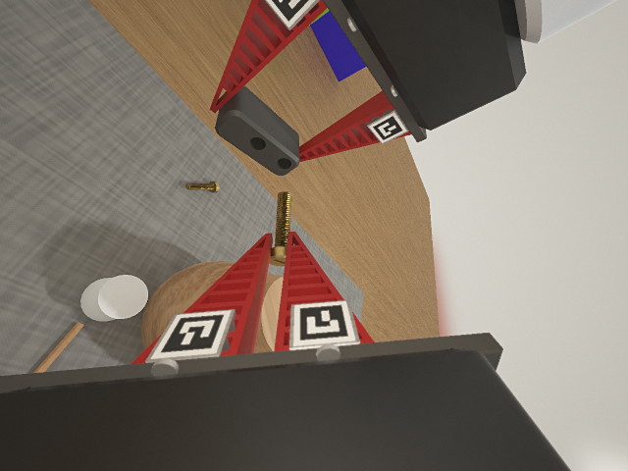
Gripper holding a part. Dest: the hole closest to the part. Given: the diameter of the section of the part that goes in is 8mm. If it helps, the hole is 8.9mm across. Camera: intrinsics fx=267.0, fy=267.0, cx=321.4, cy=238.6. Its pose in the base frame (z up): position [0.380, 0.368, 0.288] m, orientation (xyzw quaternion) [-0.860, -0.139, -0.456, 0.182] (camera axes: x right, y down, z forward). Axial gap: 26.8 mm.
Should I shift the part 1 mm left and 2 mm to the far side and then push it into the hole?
No. Tilt the part's rear end 8° to the near side, pivoting on its tip. Then make that move, and push it straight in.
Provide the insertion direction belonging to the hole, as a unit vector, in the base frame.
[0.00, 0.99, -0.15]
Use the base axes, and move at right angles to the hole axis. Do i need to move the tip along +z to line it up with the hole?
no
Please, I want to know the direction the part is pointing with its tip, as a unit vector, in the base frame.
[-0.09, 1.00, -0.04]
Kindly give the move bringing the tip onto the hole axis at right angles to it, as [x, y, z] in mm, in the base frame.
[1.2, -0.3, -2.1]
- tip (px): (284, 194)
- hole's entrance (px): (284, 163)
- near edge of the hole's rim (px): (284, 158)
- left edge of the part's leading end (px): (277, 194)
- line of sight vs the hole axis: 43°
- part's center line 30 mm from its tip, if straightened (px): (283, 240)
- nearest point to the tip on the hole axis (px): (283, 197)
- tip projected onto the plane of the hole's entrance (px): (285, 161)
